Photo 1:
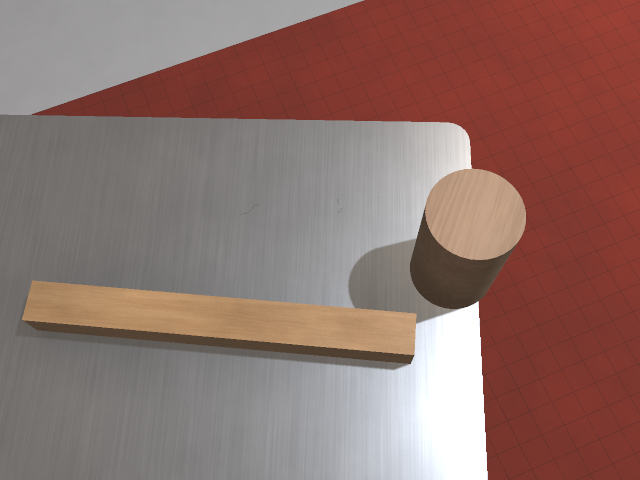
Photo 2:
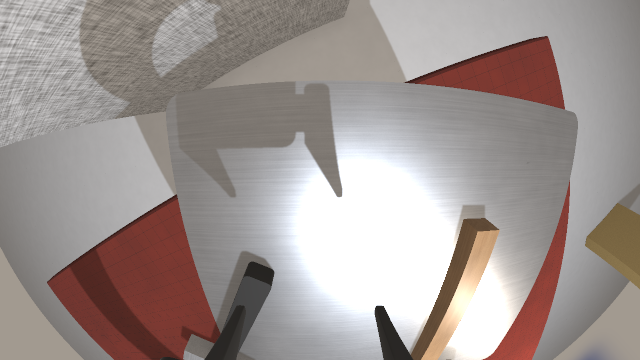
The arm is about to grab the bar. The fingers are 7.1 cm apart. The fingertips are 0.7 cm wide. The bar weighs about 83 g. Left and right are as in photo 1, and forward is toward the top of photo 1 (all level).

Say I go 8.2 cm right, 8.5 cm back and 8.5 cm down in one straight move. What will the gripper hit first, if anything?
The table
